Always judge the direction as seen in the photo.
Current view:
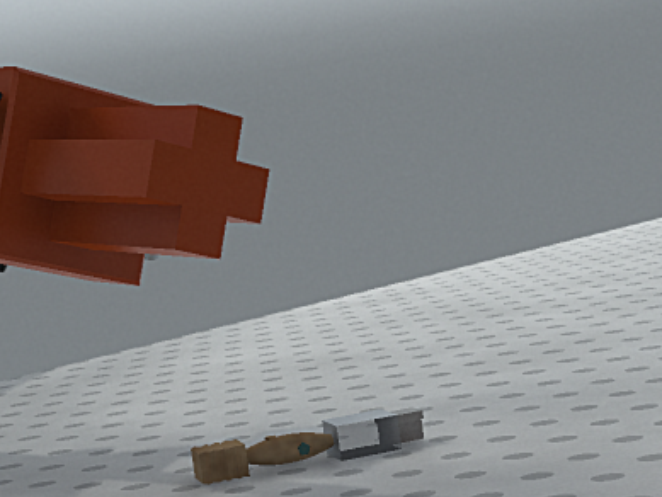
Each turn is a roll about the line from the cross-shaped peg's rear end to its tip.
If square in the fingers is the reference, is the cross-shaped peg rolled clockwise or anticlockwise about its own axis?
Anticlockwise
